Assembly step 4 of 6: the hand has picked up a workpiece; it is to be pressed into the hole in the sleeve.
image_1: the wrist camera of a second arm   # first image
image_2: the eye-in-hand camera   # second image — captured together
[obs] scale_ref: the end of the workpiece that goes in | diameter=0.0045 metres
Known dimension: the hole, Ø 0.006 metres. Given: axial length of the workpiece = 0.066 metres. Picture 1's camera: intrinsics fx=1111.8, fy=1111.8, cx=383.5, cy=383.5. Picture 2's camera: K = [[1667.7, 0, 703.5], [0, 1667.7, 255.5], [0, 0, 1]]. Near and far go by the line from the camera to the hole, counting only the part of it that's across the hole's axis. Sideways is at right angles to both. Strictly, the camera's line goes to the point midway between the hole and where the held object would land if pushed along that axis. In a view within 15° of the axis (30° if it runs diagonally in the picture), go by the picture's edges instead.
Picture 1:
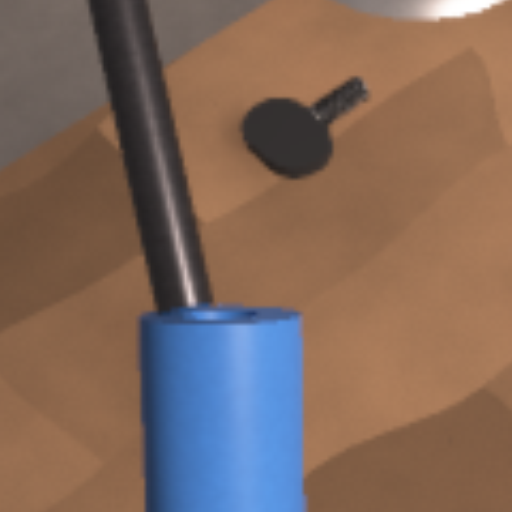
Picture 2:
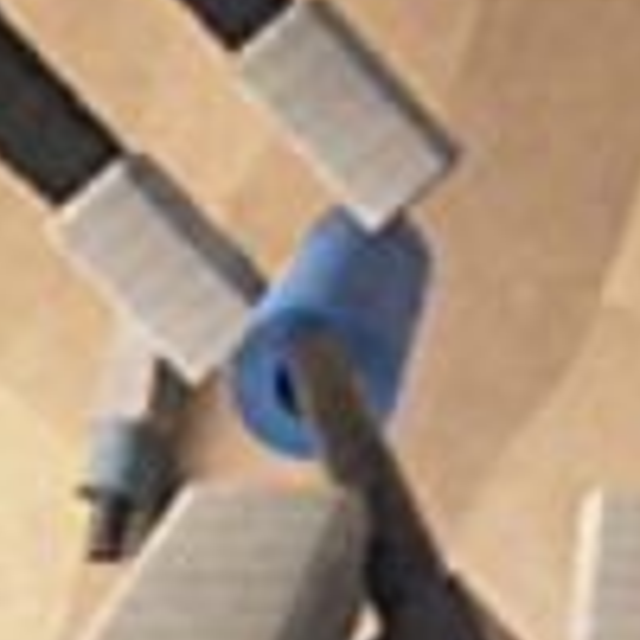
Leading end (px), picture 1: [186, 309]
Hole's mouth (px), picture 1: [220, 314]
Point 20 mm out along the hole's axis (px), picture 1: [213, 51]
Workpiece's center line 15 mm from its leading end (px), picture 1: [143, 116]
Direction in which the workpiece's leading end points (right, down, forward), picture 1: [0.21, 0.98, 0.01]
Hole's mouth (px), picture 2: [313, 384]
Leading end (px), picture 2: [309, 343]
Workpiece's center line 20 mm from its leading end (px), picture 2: [348, 437]
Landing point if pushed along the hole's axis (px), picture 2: [311, 339]
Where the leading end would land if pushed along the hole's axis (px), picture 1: [186, 319]
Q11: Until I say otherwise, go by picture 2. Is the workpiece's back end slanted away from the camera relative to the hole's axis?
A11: No
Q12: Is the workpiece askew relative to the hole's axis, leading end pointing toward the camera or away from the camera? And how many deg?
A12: 7.1° away
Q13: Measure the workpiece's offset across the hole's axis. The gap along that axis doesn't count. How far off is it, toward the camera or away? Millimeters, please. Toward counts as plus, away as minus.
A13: +3.2 mm
